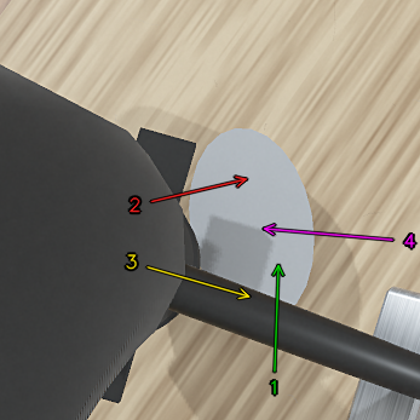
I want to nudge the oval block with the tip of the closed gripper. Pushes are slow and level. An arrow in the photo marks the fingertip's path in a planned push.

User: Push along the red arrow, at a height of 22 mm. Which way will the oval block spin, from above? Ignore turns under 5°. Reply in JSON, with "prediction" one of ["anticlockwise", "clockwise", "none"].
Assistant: {"prediction": "clockwise"}
